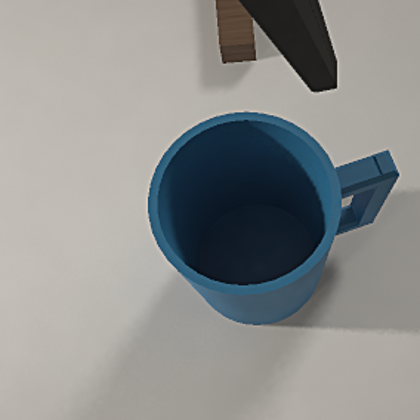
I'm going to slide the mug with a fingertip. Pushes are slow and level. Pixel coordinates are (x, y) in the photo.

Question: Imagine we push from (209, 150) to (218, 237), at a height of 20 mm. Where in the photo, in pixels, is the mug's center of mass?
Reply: (265, 236)

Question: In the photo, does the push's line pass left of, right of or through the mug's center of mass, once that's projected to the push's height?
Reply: Left of it

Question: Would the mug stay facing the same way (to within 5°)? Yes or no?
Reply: No
